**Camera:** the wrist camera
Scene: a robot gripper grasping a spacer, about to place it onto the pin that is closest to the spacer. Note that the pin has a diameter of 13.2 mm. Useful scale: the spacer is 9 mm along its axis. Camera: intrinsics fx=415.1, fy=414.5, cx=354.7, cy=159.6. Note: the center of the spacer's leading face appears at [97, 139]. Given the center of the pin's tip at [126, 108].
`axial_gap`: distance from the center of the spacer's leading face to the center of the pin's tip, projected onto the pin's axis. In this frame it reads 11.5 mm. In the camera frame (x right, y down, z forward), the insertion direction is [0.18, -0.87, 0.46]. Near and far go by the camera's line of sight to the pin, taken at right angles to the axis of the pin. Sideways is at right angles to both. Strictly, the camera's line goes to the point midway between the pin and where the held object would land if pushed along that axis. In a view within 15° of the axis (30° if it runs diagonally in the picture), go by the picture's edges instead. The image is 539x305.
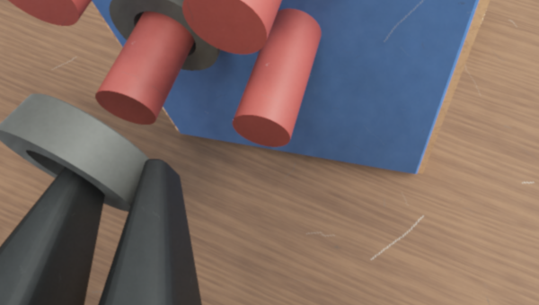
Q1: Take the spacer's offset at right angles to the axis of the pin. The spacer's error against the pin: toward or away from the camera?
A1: Toward

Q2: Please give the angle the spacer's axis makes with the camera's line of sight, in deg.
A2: 77.1

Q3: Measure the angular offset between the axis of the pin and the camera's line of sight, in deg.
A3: 65.9

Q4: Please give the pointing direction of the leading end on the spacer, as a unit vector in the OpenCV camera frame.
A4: [0.39, -0.80, 0.46]

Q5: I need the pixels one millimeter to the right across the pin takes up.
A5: 5.0

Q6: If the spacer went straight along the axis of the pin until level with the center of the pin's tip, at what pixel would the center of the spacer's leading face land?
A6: [122, 93]
